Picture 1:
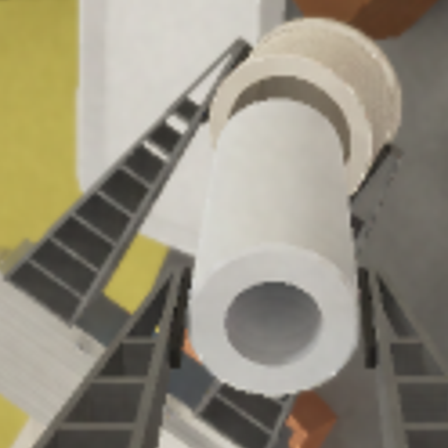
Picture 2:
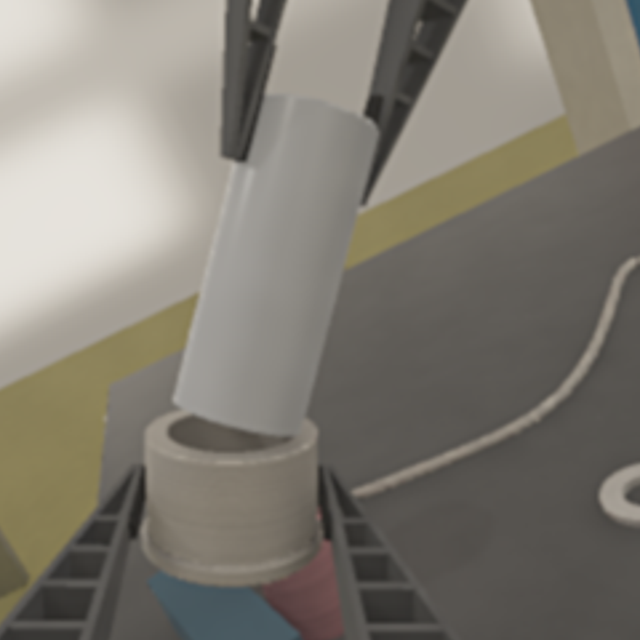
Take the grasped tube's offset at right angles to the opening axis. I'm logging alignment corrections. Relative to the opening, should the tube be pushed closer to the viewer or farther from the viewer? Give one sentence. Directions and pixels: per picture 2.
It should be pushed farther from the viewer.

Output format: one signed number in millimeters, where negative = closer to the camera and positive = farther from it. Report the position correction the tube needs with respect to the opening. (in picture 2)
3.9

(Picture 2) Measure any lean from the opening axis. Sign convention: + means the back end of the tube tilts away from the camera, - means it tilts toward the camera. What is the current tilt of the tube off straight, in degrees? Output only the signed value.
+9

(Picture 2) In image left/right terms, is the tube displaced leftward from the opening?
No

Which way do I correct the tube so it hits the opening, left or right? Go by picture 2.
left

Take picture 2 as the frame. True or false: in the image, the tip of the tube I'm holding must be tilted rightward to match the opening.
True
